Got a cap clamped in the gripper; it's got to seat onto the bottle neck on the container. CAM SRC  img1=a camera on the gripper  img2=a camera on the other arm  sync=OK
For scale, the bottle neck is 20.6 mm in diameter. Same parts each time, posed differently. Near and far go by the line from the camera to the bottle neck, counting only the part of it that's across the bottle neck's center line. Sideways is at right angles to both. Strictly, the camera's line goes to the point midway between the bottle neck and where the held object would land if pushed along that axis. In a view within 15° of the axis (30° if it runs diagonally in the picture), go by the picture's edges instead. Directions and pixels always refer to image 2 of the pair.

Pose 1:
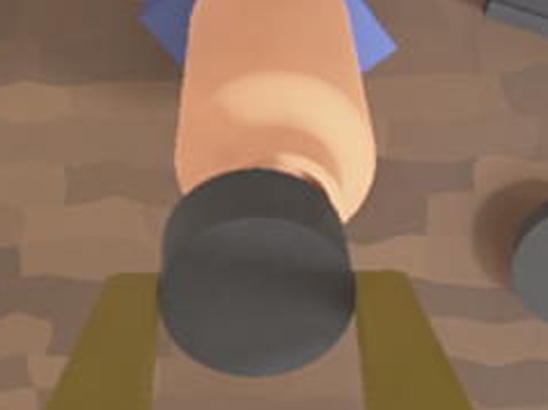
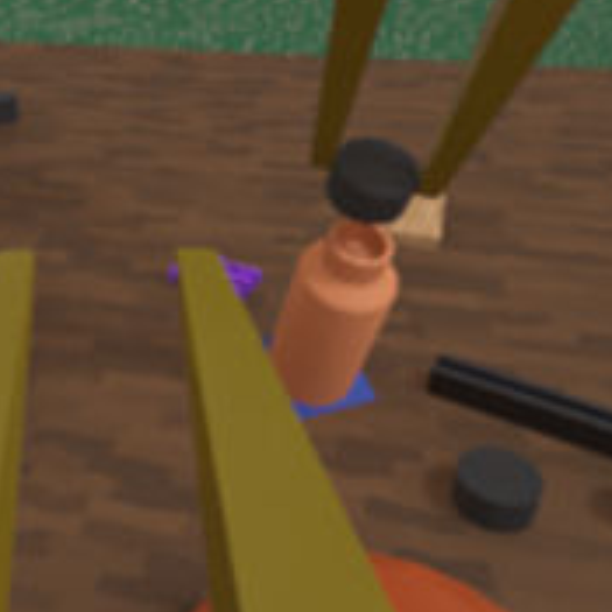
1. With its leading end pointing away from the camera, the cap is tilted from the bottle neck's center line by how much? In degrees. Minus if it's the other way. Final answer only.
1
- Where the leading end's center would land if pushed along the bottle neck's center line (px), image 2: (352, 229)

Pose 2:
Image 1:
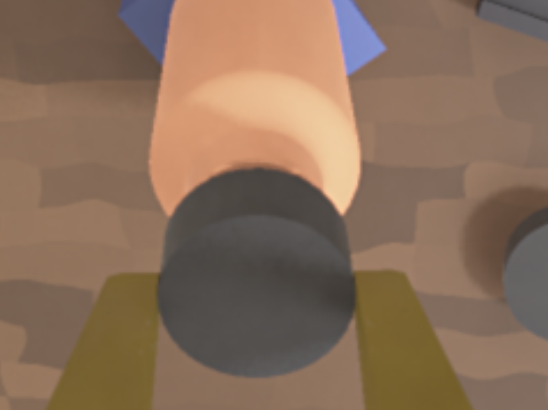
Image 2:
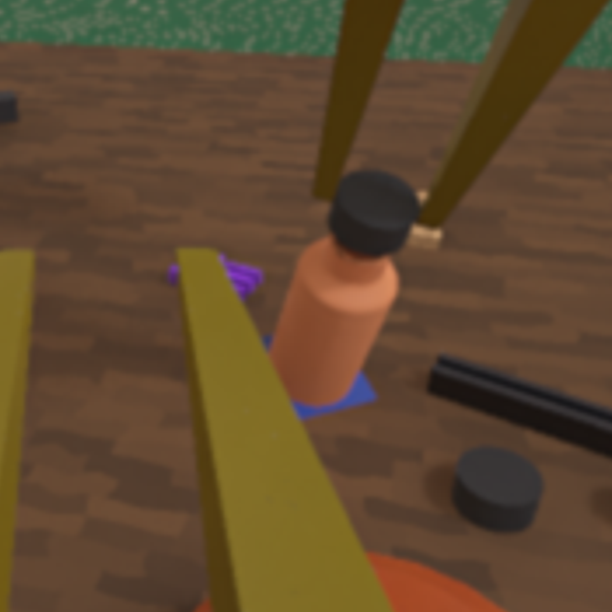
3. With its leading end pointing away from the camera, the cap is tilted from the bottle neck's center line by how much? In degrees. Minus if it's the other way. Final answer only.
0
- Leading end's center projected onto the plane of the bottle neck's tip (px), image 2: (361, 241)

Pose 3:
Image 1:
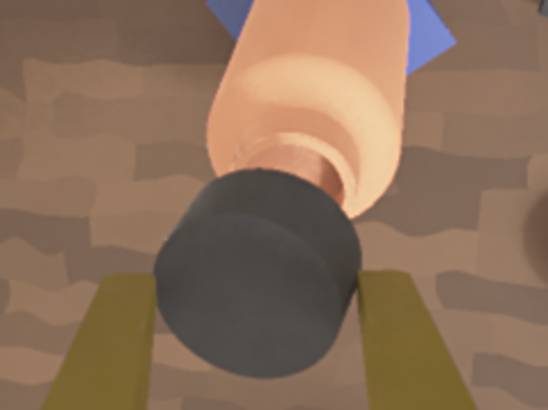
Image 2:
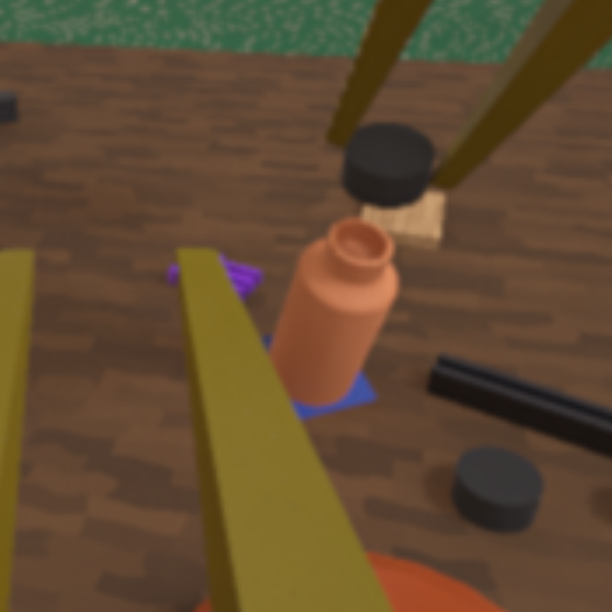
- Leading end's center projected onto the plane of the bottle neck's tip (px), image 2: (363, 232)
